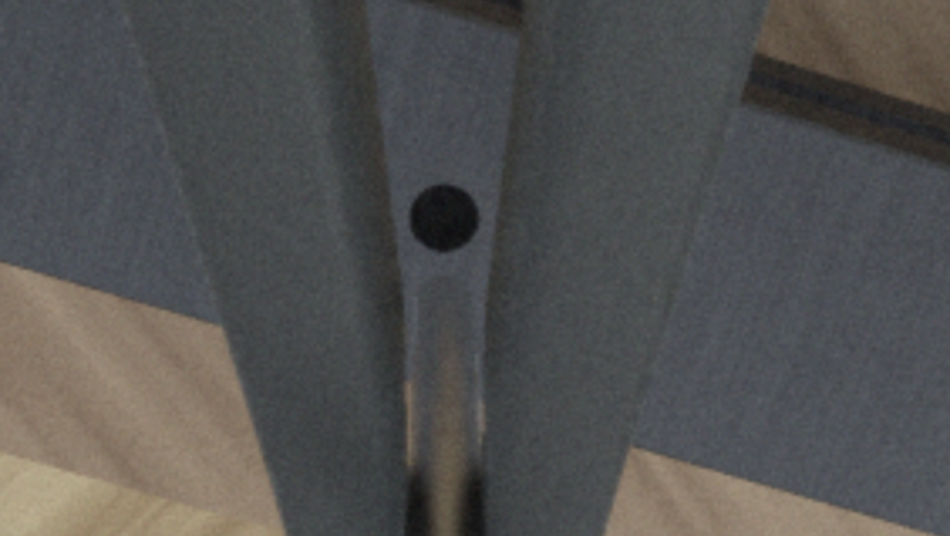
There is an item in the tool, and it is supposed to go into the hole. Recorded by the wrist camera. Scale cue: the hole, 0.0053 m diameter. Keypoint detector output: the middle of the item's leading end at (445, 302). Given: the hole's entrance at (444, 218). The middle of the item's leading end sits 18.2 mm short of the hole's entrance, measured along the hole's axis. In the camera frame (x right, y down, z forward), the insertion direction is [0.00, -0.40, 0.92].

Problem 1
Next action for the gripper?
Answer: It's lined up and straight, so push it straight in.
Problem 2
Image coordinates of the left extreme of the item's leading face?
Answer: (414, 302)
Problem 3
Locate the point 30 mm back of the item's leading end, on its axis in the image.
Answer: (445, 469)
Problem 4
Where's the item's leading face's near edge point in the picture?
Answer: (444, 272)
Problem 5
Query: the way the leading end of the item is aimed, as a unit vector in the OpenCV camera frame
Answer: [0.00, -0.39, 0.92]
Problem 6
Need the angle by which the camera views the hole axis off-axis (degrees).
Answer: 16°
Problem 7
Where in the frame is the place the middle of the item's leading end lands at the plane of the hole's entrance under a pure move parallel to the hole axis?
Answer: (444, 224)
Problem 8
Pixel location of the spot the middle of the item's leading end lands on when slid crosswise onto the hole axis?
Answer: (444, 295)
